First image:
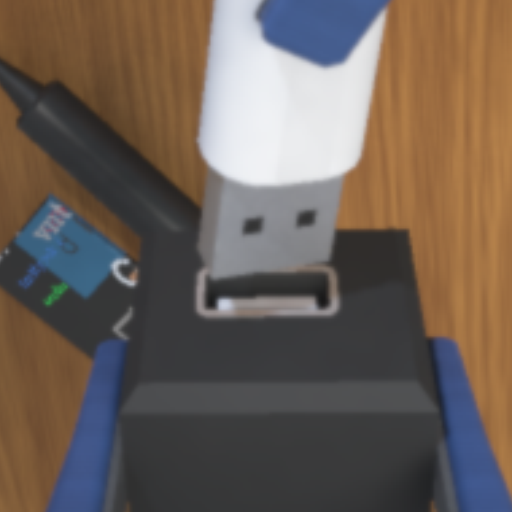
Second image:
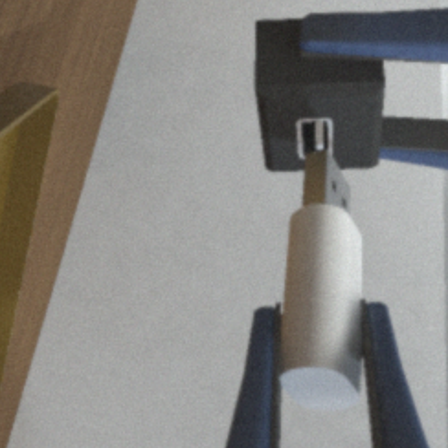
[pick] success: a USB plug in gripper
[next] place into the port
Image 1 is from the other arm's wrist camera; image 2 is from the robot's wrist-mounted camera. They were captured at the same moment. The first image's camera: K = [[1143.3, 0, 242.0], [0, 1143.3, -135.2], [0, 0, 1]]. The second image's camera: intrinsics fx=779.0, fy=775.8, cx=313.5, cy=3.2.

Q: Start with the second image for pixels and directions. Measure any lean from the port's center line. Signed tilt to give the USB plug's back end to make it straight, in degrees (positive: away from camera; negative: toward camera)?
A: +8°
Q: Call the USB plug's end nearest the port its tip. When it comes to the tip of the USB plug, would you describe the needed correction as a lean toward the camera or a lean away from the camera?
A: Toward
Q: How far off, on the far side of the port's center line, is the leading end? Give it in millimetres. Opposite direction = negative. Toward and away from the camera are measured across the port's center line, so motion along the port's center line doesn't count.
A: 0
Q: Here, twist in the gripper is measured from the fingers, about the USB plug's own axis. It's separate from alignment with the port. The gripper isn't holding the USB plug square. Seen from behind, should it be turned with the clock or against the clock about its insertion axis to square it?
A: It should be turned with the clock.
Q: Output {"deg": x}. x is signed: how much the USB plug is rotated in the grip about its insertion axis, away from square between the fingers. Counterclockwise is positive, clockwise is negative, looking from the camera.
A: {"deg": 20}
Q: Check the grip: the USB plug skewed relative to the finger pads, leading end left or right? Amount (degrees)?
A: Right, 4°
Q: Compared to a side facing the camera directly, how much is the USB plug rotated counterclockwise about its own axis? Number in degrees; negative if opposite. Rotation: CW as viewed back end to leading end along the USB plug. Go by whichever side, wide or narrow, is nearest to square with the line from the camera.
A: 22
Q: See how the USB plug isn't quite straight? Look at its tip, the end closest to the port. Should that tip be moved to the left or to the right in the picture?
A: Left
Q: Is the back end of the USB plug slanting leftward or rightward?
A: It slants leftward.
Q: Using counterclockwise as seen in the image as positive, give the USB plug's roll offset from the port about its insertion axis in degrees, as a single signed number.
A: 20
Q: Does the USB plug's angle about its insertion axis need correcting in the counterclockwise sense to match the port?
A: No.
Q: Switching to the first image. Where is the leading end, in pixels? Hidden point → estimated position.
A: [263, 255]
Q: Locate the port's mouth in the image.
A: [267, 290]
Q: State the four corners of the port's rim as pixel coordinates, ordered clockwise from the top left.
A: [205, 272], [328, 271], [331, 309], [203, 310]
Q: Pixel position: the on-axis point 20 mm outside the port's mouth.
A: [263, 128]
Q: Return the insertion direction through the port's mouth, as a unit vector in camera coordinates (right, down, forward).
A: [0.03, 0.90, 0.43]
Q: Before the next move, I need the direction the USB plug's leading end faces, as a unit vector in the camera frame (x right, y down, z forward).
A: [-0.11, 0.93, 0.36]
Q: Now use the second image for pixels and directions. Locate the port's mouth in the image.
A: [314, 139]
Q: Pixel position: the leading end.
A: [328, 170]
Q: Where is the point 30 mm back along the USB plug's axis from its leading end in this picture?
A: [322, 329]
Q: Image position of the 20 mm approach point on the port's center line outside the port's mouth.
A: [318, 239]
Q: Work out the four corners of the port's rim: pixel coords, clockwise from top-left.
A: [300, 121], [328, 120], [328, 155], [302, 156]
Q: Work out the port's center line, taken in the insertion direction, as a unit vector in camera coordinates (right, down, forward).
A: [-0.03, -0.74, 0.67]
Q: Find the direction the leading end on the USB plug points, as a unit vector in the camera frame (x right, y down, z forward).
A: [0.04, -0.65, 0.76]
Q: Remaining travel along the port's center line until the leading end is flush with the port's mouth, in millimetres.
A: 7 mm
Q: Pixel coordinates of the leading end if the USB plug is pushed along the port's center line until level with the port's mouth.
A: [326, 139]
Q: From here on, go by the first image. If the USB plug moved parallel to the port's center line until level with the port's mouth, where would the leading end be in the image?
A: [264, 307]
